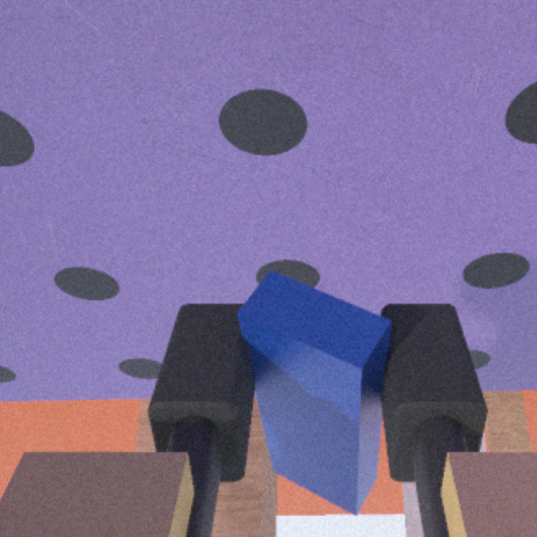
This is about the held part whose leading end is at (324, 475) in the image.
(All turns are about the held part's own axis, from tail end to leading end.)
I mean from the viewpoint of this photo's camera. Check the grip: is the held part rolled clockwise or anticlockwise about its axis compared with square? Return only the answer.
Clockwise
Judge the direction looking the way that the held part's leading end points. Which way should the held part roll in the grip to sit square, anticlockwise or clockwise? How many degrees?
Anticlockwise, 30°
